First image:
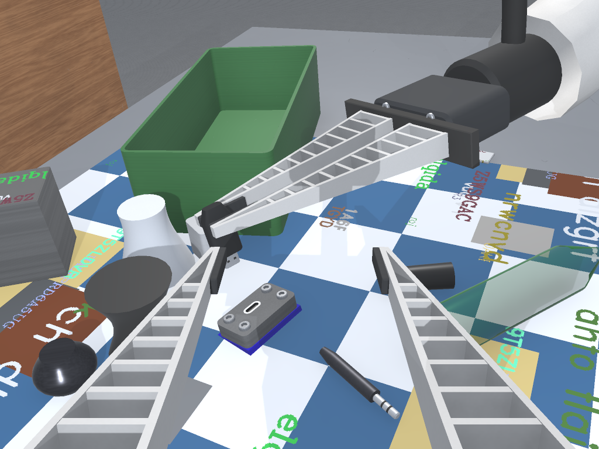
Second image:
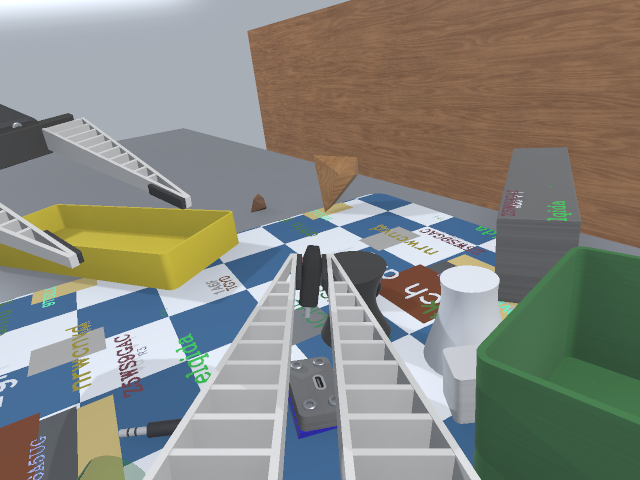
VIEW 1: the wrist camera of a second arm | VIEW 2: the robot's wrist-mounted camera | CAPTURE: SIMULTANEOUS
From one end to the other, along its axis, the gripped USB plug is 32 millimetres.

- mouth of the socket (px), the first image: x=252, y=307
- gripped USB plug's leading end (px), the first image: x=232, y=264
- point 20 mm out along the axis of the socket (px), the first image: x=243, y=276
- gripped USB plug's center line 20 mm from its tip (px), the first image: x=219, y=228
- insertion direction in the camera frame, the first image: [0.18, 0.85, 0.50]
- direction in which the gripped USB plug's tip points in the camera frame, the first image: [0.25, 0.87, 0.43]
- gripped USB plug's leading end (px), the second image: x=306, y=313
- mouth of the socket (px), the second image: x=319, y=382
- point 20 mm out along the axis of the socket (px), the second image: x=319, y=346
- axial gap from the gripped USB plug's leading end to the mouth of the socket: 33 mm
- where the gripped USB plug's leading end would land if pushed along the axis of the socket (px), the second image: x=307, y=373
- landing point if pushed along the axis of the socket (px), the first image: x=247, y=318
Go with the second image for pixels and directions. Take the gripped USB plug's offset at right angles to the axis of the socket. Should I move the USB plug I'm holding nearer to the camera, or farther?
I should move it nearer.
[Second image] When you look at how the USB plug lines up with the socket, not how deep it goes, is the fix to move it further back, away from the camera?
No
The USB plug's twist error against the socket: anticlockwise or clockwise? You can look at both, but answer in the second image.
The twist error is clockwise.
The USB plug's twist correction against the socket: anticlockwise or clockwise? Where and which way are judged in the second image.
The twist correction is anticlockwise.
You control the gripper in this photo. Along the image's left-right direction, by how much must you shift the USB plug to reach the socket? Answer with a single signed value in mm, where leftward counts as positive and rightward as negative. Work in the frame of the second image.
-6 mm
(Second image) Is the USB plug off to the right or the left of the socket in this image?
The left
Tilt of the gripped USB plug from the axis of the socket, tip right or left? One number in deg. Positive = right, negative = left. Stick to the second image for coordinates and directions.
-5
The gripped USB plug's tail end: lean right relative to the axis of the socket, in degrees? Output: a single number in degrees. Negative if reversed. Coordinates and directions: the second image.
5
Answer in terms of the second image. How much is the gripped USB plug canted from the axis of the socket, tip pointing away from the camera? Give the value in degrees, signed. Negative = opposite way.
-1
